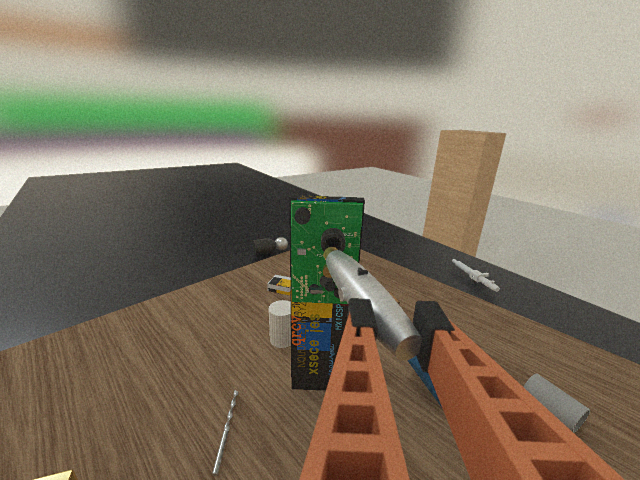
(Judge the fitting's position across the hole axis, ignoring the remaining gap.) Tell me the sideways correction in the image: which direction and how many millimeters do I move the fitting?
Right, 1.4 mm
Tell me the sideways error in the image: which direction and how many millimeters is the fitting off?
Left, 1.4 mm
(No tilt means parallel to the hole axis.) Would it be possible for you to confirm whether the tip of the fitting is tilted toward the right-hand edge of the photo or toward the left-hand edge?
It is tilted toward the left-hand edge.
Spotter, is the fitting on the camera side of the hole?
No
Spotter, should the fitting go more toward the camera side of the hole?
Yes
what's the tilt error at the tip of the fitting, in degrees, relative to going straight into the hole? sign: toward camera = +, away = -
+1.8°
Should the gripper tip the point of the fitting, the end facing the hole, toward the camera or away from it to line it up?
Away from it
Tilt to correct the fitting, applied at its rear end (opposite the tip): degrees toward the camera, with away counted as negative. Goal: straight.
1.8°
